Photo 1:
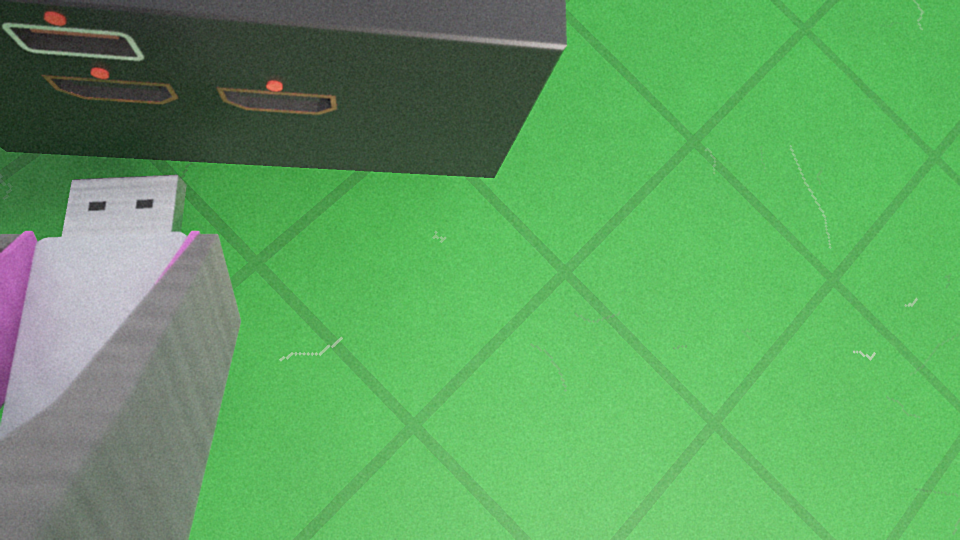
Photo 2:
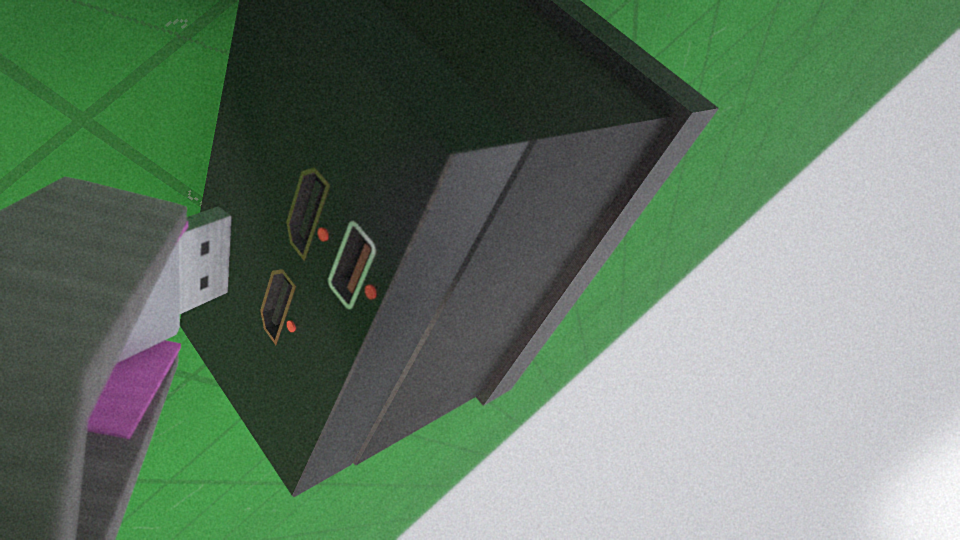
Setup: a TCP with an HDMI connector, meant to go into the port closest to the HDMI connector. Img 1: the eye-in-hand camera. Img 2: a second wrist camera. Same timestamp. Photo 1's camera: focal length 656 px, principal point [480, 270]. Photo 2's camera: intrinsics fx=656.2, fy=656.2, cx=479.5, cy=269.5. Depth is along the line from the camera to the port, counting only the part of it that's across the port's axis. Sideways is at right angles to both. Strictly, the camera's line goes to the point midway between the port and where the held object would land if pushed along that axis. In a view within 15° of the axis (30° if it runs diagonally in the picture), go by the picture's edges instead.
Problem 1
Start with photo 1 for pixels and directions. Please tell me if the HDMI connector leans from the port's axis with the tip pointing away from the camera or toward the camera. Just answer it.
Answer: away

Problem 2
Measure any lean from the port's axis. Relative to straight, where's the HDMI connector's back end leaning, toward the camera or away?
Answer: It's leaning toward the camera.

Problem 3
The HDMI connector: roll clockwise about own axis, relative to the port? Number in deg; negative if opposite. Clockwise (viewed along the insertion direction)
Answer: -9

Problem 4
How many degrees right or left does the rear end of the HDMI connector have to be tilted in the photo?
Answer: 2° right.

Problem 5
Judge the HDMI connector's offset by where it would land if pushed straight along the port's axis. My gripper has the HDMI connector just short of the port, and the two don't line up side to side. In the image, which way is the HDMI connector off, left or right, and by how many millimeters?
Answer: Right, 3 mm

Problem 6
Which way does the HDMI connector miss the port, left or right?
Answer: right
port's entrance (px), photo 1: [115, 90]
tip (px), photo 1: [133, 183]
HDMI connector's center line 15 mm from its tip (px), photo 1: [118, 288]
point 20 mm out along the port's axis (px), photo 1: [99, 229]
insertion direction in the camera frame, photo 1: [0.00, -0.98, 0.20]
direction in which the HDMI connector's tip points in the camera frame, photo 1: [-0.05, -0.94, 0.34]
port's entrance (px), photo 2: [305, 211]
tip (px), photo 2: [220, 247]
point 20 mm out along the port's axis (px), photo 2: [178, 238]
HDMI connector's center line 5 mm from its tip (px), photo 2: [189, 259]
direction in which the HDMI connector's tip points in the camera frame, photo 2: [0.57, -0.36, 0.74]
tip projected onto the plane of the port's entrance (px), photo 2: [300, 228]
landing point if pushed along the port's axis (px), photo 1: [143, 92]
